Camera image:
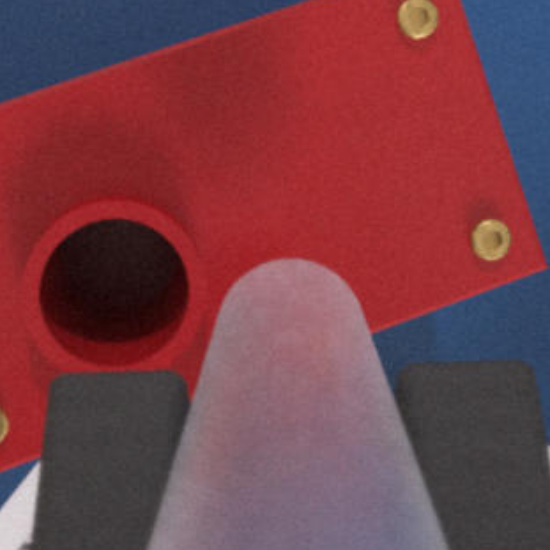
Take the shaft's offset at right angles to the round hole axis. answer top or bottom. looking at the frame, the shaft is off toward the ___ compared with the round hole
bottom
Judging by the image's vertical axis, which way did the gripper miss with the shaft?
Down
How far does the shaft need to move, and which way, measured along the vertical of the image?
3.1 mm toward the top
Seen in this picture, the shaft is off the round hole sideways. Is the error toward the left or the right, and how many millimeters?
Toward the right, 17.1 mm
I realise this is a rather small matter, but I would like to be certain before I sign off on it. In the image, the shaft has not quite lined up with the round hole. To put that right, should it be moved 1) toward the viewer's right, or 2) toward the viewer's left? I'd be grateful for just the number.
2
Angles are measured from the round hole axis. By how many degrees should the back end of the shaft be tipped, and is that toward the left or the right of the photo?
7°, toward the right.
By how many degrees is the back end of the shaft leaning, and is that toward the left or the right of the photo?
7°, toward the left.
